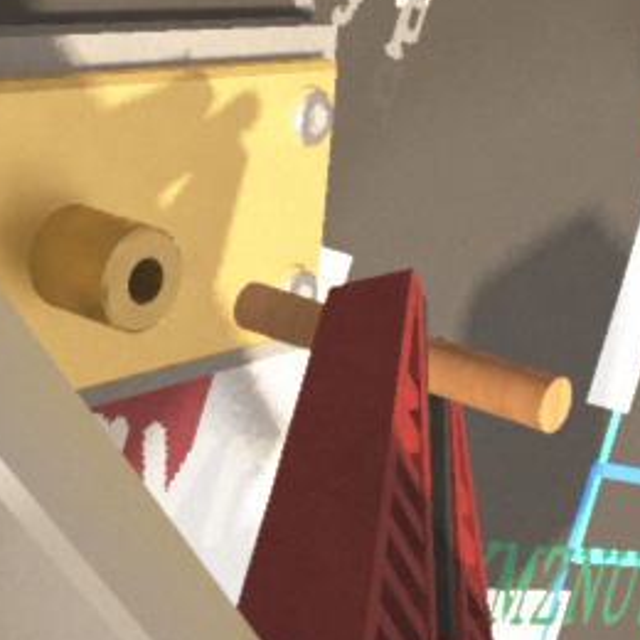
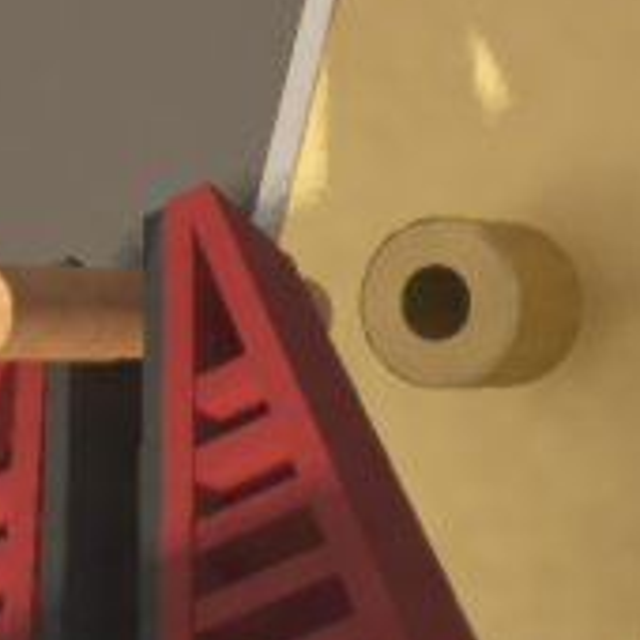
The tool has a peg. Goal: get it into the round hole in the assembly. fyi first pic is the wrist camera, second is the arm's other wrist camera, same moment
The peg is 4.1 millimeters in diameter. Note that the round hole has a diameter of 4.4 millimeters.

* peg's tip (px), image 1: (250, 305)
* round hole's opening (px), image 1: (145, 281)
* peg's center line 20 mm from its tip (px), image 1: (444, 369)
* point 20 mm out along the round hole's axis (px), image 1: (317, 338)
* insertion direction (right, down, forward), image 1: [-0.79, -0.25, 0.56]
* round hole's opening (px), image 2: (435, 302)
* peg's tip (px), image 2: (297, 315)
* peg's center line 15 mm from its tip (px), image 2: (151, 314)
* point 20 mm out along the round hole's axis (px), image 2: (268, 298)
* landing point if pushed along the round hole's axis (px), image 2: (408, 317)
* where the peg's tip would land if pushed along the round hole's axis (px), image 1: (136, 268)
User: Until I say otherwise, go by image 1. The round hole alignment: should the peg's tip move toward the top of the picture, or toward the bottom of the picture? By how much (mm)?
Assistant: 0.9 mm down
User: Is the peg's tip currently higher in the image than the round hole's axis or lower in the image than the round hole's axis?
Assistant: higher
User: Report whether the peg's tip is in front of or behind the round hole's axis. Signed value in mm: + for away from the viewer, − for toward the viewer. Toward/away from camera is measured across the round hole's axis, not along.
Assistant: -1.6
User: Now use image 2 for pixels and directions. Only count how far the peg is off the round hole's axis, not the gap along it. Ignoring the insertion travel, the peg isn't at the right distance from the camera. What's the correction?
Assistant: Bring it closer to the camera.
